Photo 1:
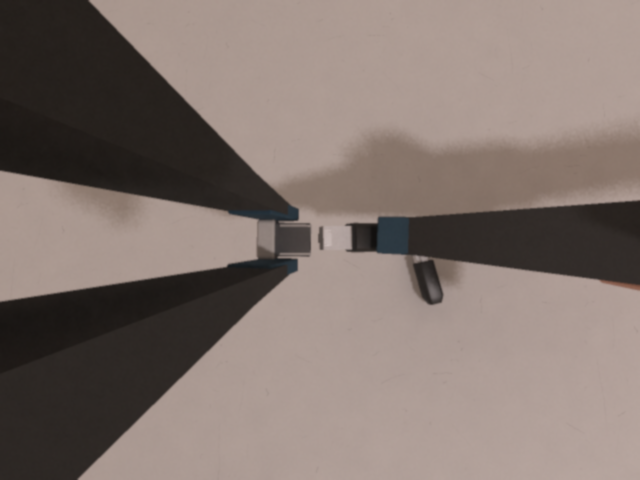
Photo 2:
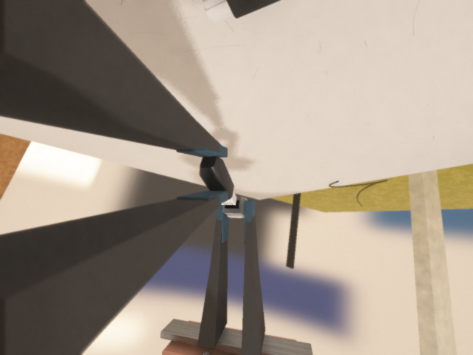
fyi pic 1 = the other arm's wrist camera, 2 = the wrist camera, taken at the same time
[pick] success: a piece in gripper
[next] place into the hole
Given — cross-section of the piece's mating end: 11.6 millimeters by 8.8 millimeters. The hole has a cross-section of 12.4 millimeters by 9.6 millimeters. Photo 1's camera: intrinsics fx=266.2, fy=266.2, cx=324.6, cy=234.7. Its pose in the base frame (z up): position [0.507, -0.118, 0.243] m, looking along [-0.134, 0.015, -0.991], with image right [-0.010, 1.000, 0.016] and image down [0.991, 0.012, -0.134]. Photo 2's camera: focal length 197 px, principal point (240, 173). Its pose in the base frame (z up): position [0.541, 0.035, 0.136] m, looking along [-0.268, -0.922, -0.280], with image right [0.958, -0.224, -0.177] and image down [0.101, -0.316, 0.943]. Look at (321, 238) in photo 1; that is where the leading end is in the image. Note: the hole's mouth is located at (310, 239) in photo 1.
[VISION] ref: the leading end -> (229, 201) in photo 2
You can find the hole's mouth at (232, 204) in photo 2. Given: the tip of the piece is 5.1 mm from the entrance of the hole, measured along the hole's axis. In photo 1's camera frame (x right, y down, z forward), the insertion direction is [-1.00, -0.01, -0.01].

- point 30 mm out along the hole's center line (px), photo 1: (372, 240)
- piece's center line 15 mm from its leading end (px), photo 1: (349, 237)
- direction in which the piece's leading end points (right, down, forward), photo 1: [-0.94, 0.01, -0.33]
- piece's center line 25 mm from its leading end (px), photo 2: (220, 184)
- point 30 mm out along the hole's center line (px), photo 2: (220, 196)
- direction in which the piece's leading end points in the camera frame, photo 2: [0.22, 0.60, 0.77]
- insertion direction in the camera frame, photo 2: [0.22, 0.31, 0.92]
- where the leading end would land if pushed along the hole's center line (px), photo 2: (231, 202)
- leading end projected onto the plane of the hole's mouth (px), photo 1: (310, 237)
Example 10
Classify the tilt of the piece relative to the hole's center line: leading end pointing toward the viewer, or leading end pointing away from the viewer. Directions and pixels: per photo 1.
toward
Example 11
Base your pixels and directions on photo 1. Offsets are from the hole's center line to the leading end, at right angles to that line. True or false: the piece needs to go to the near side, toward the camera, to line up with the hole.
True
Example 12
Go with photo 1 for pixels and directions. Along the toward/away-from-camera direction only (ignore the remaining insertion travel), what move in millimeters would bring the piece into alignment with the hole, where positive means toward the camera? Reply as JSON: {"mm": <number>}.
{"mm": 1}
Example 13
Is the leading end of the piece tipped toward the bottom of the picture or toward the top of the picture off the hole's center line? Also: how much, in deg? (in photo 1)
1.4 deg down
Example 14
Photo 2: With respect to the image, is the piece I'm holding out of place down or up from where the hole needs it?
up
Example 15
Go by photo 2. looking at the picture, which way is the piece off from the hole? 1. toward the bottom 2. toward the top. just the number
2
